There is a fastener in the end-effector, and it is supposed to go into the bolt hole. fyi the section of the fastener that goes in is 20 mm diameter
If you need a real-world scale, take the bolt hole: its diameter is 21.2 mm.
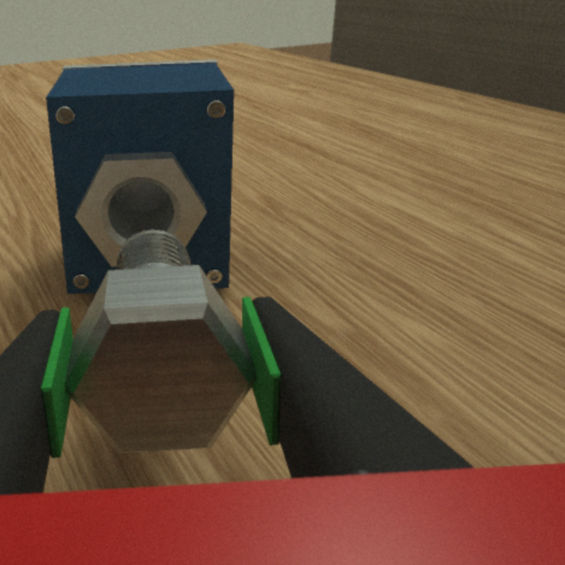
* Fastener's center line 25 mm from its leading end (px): [155, 304]
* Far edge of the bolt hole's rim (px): [141, 244]
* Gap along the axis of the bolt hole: 33.0 mm
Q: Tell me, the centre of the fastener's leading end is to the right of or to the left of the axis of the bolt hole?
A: Right
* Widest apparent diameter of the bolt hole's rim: 67 px
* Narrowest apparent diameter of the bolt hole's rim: 61 px
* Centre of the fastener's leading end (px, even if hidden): [153, 262]
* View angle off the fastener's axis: 23°
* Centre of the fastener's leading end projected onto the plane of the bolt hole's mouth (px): [151, 215]
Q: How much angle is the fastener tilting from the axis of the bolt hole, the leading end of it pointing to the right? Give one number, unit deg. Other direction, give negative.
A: 0
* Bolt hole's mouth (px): [140, 214]
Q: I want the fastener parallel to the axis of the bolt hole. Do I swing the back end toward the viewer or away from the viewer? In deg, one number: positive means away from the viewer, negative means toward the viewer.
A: 4
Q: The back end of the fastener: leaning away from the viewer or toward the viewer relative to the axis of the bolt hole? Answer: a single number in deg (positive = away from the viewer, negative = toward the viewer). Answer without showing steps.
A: -4
